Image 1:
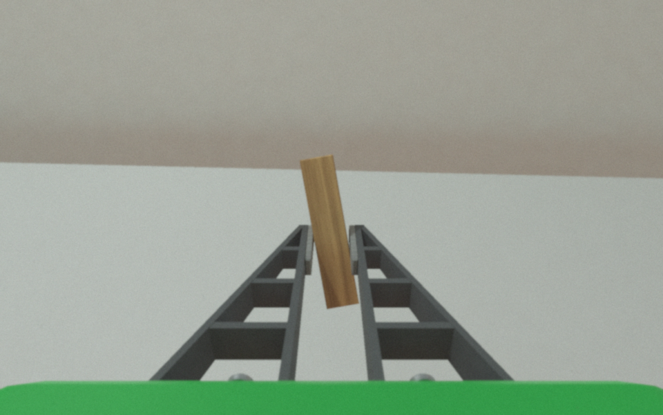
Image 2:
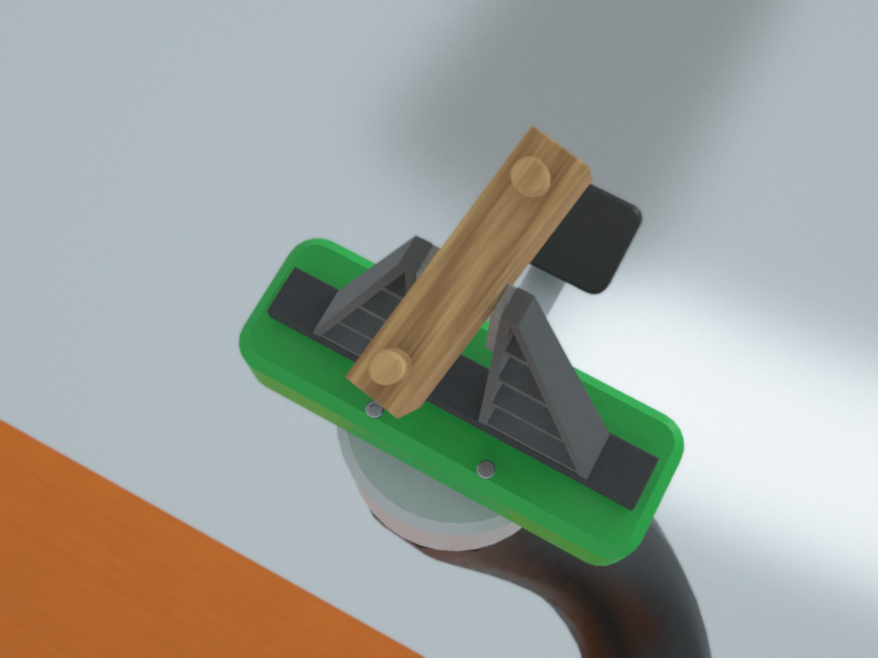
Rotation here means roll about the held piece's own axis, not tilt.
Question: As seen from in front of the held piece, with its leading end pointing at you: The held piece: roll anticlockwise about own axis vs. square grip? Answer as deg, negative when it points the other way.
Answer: -10

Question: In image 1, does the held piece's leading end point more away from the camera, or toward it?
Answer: Away
